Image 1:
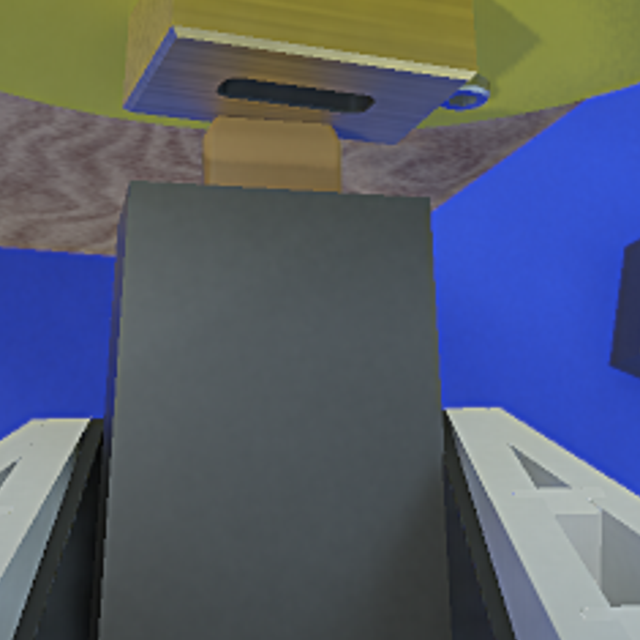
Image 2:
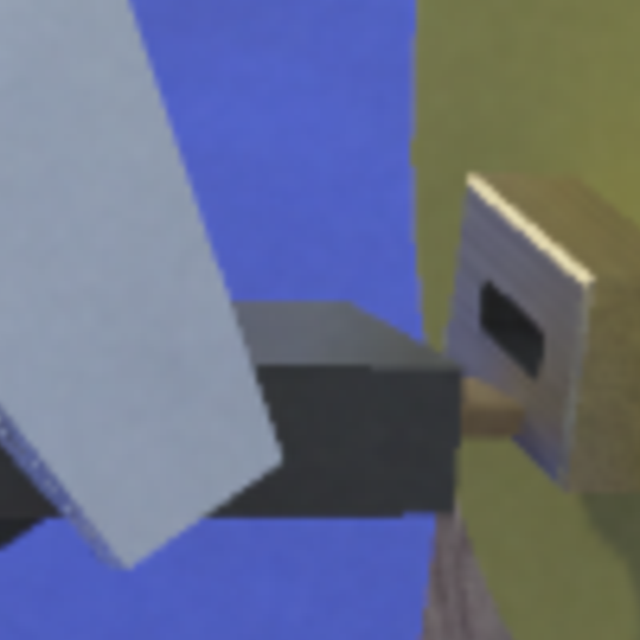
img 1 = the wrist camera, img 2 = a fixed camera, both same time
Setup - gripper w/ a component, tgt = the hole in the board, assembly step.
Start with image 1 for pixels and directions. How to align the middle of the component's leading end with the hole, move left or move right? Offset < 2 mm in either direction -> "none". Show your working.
Leading end at (272, 125), hole at (297, 96)
Gap along the axis ≈ 0.1 mm
Pushed straight in, it lands at (272, 123)
Its miss has a component of 24.1 px left
Scale that way ≈ 16.65 px/mm
Offset = 24.1 / 16.65 = 1.4 mm
=> none

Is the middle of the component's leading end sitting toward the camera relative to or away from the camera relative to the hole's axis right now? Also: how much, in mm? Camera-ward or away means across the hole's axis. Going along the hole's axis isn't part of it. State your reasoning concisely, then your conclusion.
Image 1: leading end at (272, 125), hole at (297, 96)
Image 2: leading end at (497, 406), hole at (510, 329)
Let g be the gap along the axis, d the offset away from image 1's camera, and s the offset to the right in image 1
s ≈ -1.4 mm
In image 1 it looks 1.8 mm out along the axis: 0.92 g + 0.4 d = 1.8
In image 2 it looks 4.1 mm across the axis (down is positive): 1.0 d - 0.01 s = 4.1
Solving: g = 0.2 mm, d = 4.1 mm
=> Away, 4.1 mm

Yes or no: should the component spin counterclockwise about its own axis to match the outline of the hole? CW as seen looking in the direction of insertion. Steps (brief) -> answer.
Across its leading end, its midline runs from (213, 121) to (330, 129)
Matched to the hole, that would run from (215, 118) to (328, 132)
So it's rolled about 8° counterclockwise
=> No

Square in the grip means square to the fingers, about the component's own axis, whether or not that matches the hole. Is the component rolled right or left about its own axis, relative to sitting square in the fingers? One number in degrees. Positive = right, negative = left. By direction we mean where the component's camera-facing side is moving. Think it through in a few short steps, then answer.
Across its leading end, its midline runs from (213, 121) to (330, 129)
Square in the fingers, that would run from (212, 125) to (332, 125)
So it's rolled about 11° right
=> 11
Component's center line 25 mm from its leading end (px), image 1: (268, 576)
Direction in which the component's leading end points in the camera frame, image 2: [0.93, 0.04, 0.36]
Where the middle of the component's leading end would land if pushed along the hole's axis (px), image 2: (500, 406)

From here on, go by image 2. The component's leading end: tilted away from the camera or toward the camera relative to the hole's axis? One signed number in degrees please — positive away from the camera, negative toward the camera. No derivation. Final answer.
0

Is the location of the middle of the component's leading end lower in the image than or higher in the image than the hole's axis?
Lower
